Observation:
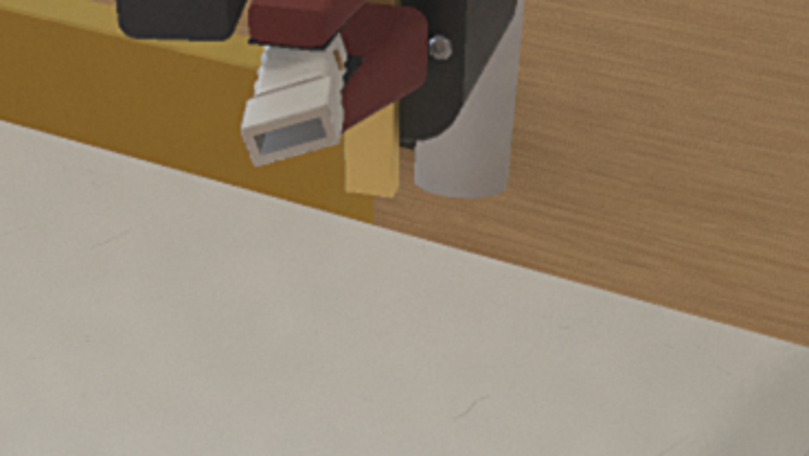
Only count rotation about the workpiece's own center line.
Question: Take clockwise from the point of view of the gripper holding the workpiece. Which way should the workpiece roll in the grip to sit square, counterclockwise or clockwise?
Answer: Counterclockwise
